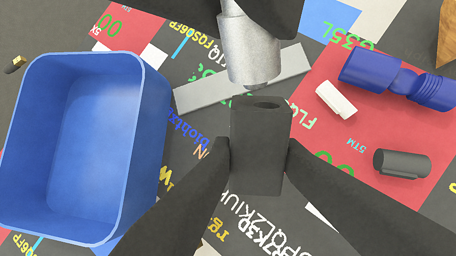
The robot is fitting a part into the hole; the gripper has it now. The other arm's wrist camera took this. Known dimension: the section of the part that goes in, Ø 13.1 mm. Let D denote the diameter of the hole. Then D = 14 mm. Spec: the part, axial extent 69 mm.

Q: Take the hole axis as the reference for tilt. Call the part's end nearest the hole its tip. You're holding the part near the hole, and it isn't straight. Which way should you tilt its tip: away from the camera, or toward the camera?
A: toward
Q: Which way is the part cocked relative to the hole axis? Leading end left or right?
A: right
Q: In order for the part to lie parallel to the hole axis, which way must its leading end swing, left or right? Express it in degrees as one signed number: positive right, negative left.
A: -9
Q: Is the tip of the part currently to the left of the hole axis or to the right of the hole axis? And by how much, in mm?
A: left, 6.6 mm
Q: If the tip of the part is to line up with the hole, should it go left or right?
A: right
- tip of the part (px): [255, 84]
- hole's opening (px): [266, 104]
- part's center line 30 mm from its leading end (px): [248, 23]
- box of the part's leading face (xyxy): [244, 79, 267, 90]
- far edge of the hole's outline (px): [266, 100]
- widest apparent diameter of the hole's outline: 27 px
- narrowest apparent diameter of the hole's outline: 7 px
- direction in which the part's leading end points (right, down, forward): [0.19, 0.79, 0.59]
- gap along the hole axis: 9.7 mm
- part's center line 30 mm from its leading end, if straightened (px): [260, 21]
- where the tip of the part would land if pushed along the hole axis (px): [254, 102]
